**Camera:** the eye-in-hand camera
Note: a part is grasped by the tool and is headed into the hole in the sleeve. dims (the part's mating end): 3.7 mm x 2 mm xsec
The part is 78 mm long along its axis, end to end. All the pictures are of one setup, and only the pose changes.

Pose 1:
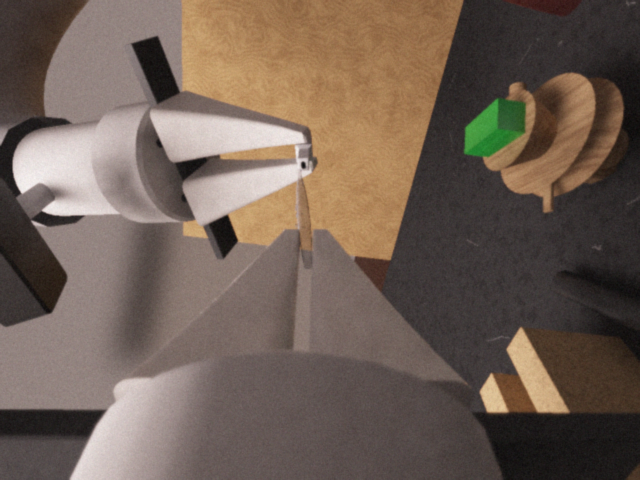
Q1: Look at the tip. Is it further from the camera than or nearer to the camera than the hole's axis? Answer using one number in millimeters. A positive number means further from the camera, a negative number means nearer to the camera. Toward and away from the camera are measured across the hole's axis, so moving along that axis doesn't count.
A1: 2.6

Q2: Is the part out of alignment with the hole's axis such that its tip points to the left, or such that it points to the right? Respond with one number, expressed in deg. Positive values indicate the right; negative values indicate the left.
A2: -4
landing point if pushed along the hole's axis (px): x=299, y=169

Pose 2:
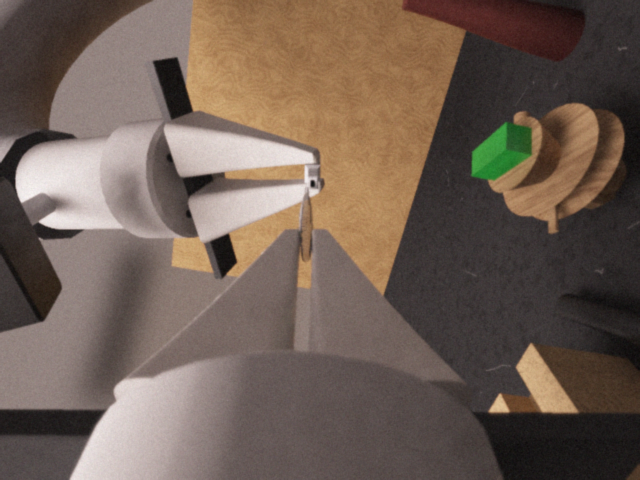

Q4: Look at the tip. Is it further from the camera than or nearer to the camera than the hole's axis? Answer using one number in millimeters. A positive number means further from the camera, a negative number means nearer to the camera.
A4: 2.7

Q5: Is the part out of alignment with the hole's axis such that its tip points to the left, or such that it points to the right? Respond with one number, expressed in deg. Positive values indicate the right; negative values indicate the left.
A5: -1
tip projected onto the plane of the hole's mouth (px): x=307, y=188

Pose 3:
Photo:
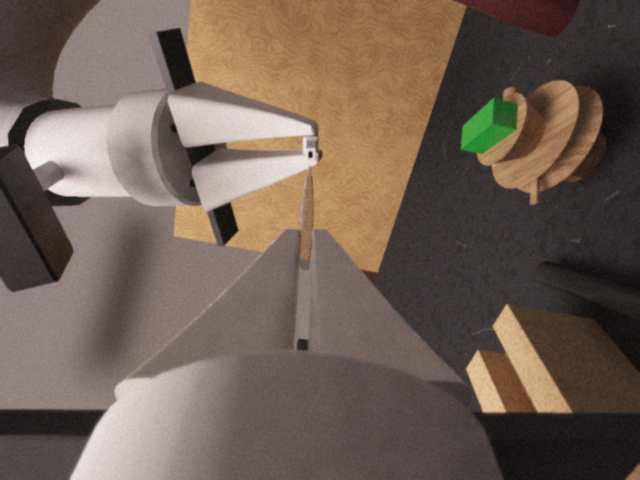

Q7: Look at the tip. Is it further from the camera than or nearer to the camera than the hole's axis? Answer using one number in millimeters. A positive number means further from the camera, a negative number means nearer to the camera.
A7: 0.0

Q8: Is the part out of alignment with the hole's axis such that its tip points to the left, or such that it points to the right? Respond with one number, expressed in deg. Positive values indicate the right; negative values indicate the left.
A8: 0
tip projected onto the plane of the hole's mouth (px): x=310, y=154

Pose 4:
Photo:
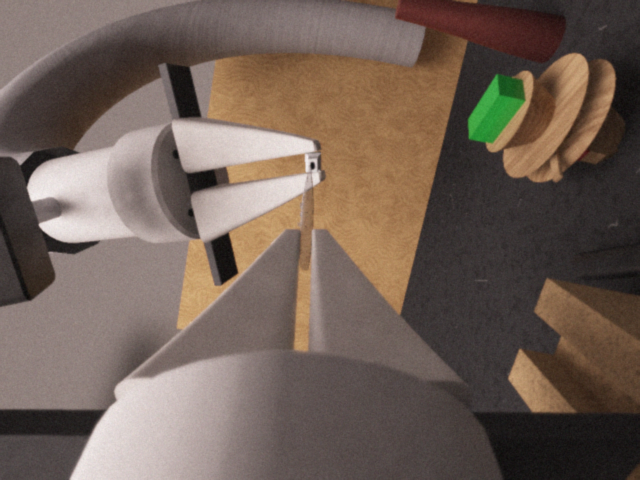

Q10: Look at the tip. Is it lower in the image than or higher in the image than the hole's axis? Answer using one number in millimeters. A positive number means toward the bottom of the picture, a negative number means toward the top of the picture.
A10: 0.3

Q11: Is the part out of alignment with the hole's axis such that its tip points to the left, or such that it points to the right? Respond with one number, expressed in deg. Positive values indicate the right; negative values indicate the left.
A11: -1
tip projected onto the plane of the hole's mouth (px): x=310, y=166

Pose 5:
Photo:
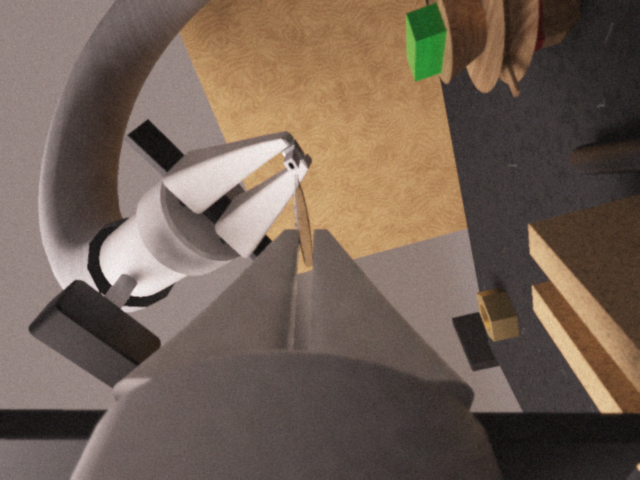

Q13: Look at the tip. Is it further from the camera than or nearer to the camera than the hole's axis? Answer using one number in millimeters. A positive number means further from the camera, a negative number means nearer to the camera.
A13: 0.6

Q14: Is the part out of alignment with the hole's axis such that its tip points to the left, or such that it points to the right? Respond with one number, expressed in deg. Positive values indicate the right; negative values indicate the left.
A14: -5
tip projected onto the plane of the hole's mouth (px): x=297, y=167

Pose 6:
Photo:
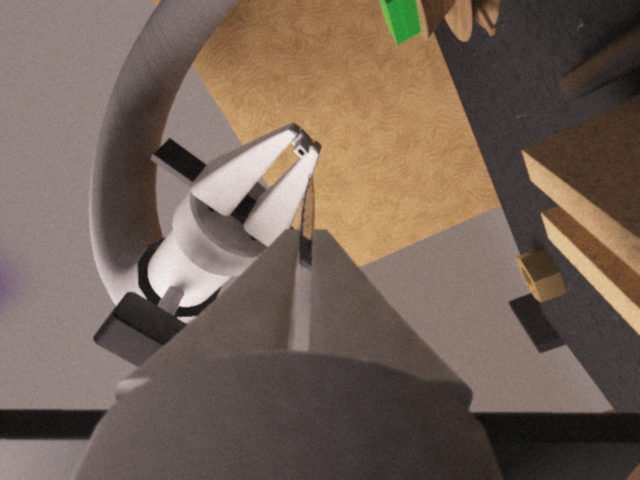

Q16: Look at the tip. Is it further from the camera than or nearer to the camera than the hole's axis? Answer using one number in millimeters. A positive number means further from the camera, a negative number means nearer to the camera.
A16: 2.0

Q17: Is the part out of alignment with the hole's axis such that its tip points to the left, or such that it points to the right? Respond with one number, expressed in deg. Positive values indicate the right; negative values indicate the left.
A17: 1
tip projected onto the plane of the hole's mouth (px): x=312, y=157

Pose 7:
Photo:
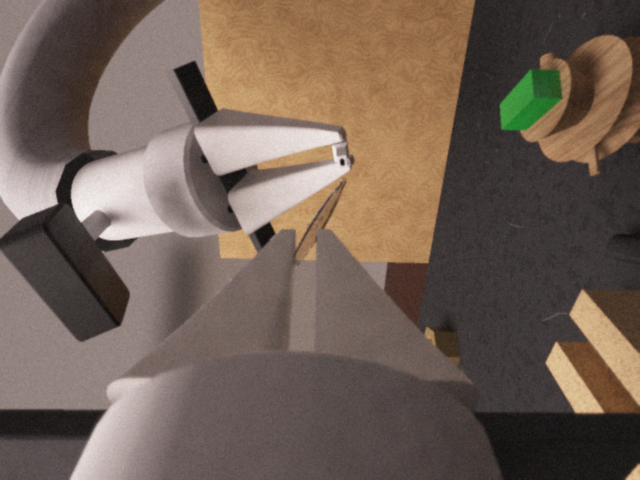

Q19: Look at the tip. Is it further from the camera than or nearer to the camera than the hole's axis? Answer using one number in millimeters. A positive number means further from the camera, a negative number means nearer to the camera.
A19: 4.2

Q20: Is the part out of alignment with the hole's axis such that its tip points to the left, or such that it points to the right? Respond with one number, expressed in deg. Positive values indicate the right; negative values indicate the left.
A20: 14
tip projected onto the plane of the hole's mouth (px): x=343, y=169

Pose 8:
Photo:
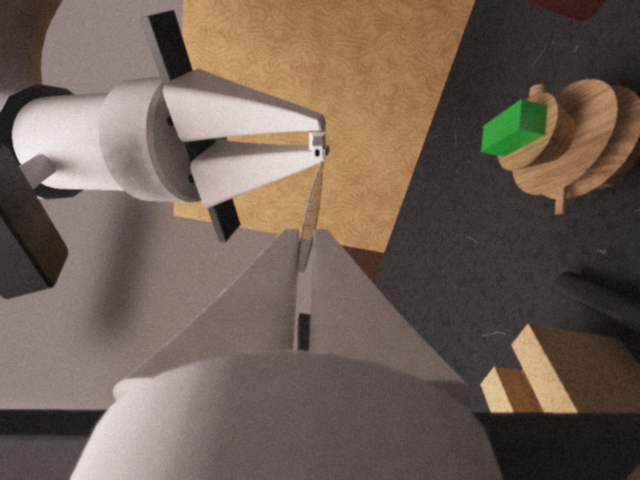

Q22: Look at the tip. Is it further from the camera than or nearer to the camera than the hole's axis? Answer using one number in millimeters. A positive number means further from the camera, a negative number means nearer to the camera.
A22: 2.5

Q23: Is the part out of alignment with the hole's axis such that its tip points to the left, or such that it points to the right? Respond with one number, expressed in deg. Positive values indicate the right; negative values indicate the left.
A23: 5
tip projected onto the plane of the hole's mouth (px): x=321, y=157
